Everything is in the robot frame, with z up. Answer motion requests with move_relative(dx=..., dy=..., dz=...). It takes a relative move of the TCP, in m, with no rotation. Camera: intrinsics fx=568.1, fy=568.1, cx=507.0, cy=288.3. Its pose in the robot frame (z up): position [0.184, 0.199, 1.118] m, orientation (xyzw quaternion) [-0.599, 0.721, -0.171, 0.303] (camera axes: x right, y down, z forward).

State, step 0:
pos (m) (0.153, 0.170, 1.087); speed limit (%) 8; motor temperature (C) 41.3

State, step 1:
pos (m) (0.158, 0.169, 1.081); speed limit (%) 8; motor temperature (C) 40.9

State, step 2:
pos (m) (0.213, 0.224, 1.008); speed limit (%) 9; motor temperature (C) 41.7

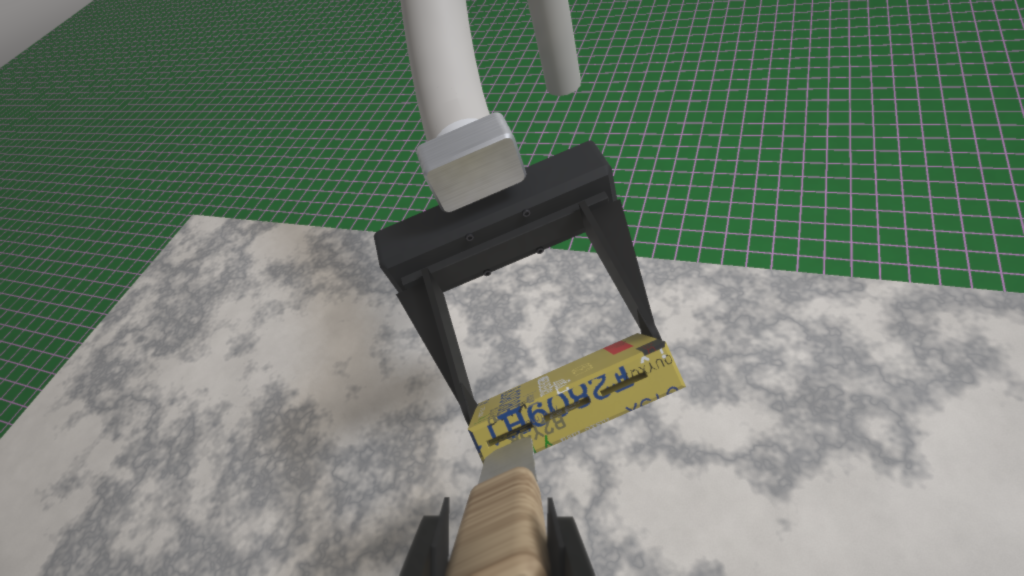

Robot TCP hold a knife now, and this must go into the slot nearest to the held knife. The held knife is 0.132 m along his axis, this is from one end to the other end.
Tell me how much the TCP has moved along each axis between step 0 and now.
(0.060, 0.054, -0.079)
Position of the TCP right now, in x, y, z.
(0.213, 0.224, 1.008)
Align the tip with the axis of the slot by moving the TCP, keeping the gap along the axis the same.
move_relative(dx=0.000, dy=0.000, dz=0.000)
